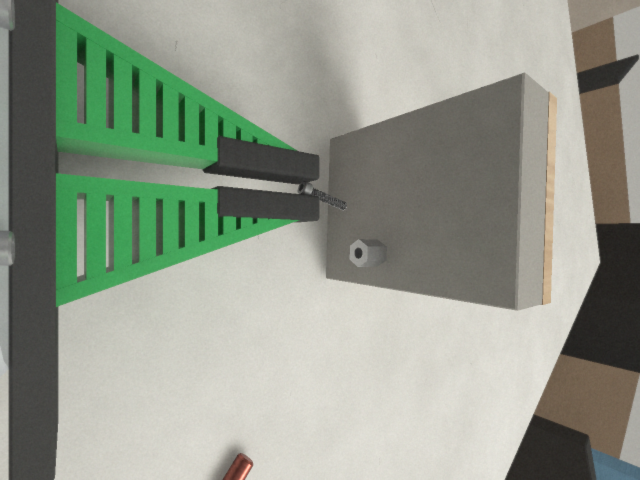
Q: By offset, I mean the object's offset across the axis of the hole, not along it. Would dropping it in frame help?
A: Yes
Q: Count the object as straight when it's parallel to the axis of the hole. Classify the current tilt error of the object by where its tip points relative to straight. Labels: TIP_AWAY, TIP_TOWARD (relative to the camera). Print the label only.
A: TIP_TOWARD
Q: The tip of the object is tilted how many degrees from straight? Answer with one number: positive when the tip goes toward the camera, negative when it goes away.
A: +5°
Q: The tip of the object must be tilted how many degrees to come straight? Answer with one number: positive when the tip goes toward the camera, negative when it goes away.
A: -5°
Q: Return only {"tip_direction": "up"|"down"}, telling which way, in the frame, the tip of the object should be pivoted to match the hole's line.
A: {"tip_direction": "up"}
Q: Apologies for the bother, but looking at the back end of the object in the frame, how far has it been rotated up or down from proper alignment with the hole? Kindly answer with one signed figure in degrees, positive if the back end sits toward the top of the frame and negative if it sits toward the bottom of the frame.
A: +14°
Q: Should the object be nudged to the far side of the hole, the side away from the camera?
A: Yes
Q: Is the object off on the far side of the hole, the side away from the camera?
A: No
